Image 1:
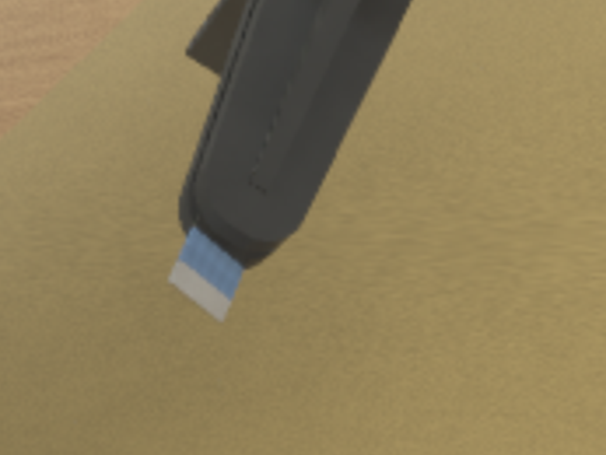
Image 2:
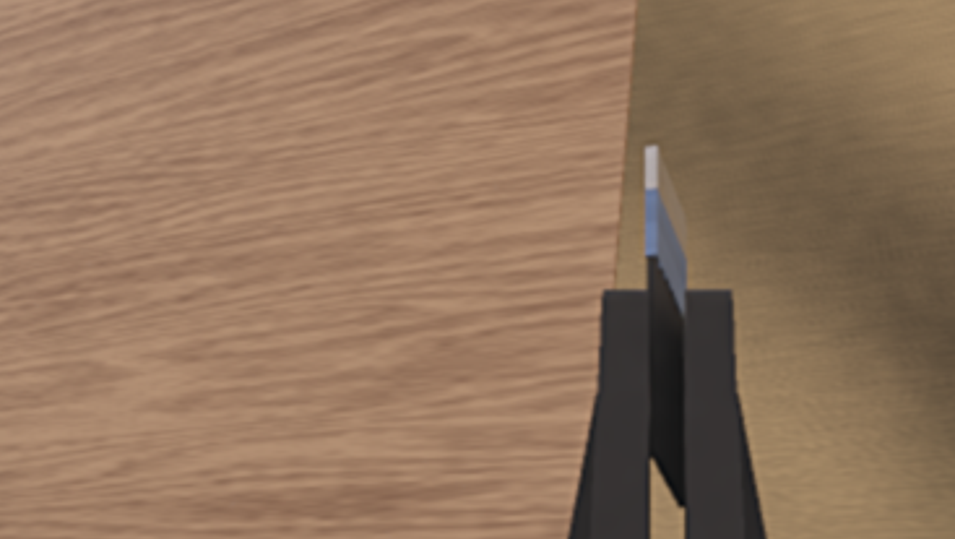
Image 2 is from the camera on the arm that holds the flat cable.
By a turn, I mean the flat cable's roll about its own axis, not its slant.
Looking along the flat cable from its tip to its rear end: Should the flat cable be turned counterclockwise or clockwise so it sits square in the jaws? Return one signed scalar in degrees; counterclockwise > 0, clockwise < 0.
14

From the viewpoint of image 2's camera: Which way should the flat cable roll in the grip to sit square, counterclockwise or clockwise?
Clockwise

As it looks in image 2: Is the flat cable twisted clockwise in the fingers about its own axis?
No

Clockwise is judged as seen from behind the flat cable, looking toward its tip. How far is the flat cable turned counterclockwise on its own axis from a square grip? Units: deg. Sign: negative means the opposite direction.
14

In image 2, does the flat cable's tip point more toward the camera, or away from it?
Away
